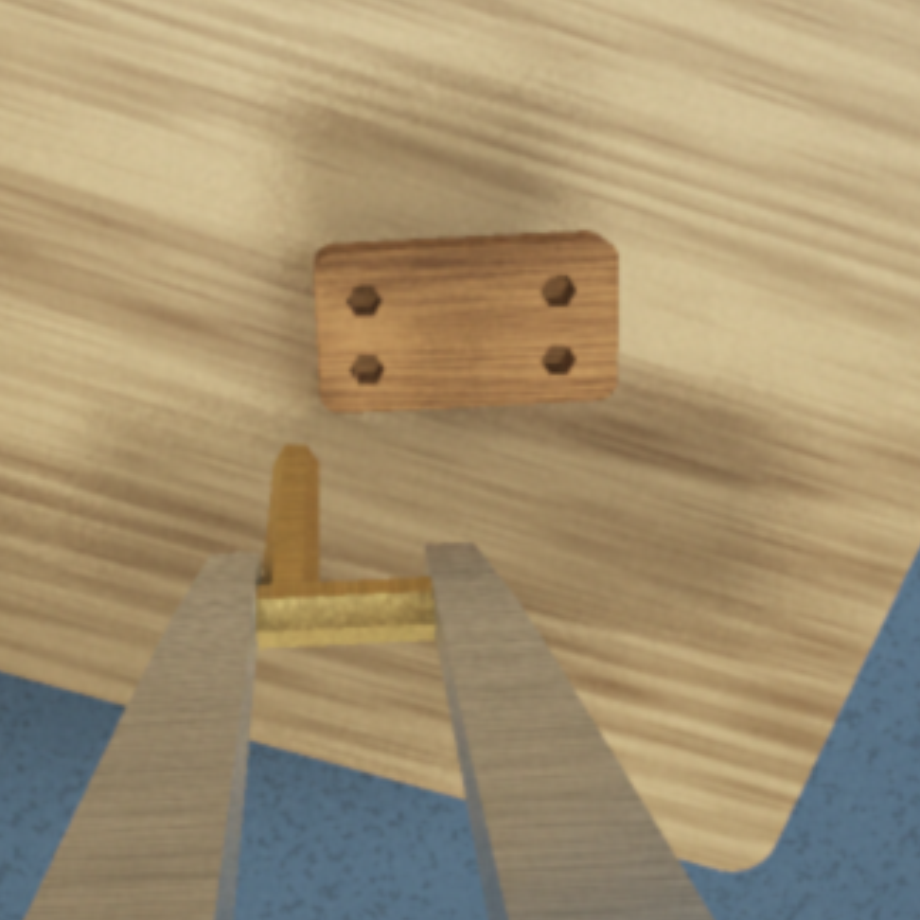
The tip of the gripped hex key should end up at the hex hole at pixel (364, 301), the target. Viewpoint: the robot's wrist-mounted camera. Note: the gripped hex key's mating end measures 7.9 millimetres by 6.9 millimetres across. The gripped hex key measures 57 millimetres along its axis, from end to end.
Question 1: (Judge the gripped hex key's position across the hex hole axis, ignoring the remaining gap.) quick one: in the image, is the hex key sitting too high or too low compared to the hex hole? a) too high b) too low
b
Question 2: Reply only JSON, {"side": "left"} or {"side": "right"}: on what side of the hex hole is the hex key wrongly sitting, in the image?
{"side": "left"}
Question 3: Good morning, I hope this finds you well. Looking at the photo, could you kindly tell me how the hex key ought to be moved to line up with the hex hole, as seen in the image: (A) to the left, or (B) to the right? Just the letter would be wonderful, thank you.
B
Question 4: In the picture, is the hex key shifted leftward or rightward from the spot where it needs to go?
It's shifted leftward.
